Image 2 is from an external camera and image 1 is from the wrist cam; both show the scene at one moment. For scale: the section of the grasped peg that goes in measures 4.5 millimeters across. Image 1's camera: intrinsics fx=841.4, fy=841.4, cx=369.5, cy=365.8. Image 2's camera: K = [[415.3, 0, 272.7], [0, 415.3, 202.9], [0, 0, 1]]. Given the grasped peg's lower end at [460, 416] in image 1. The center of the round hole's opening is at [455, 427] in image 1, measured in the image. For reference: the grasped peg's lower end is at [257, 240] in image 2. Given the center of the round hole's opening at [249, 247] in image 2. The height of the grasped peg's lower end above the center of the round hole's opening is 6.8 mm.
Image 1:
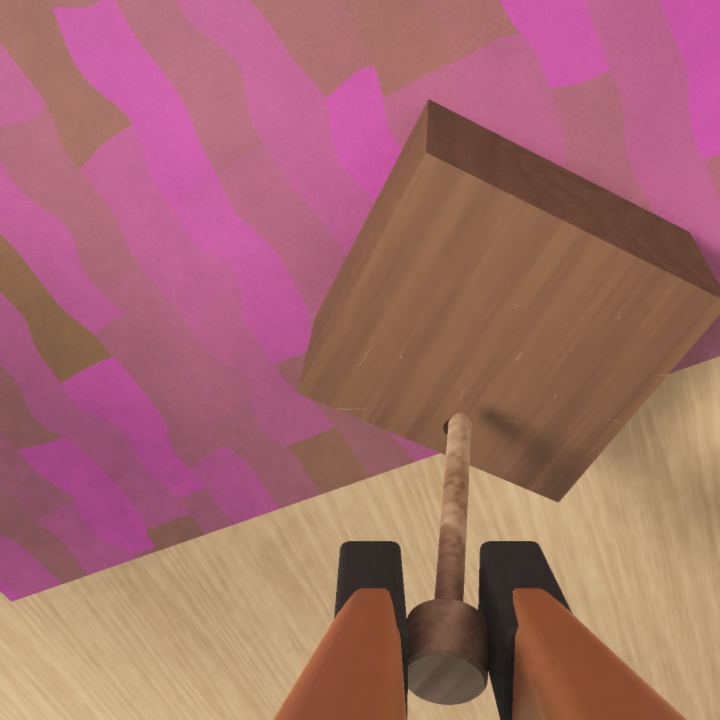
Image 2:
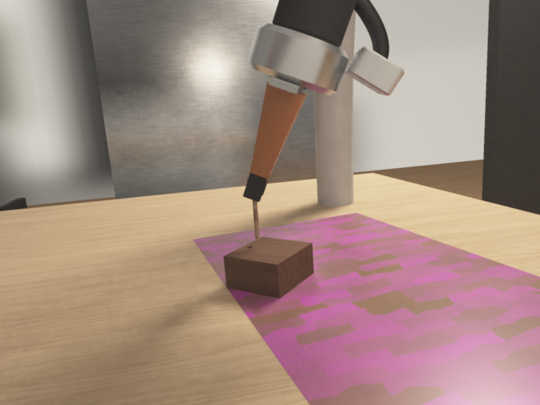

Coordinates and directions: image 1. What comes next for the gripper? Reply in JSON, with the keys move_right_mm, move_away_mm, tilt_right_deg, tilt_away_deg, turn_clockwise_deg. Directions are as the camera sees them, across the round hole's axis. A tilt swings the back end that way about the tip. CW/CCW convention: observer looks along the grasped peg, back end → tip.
{"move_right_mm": -1.1, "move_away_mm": 8.4, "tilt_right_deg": 3, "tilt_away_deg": 0, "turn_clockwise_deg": 0}
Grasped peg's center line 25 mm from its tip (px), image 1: [455, 502]
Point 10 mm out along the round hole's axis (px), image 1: [455, 458]
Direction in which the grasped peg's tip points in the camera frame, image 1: [0.13, -0.56, 0.82]
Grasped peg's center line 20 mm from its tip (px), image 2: [256, 219]
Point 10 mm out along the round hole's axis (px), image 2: [248, 237]
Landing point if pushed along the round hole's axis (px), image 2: [258, 247]
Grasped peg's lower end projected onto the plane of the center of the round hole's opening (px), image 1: [459, 396]
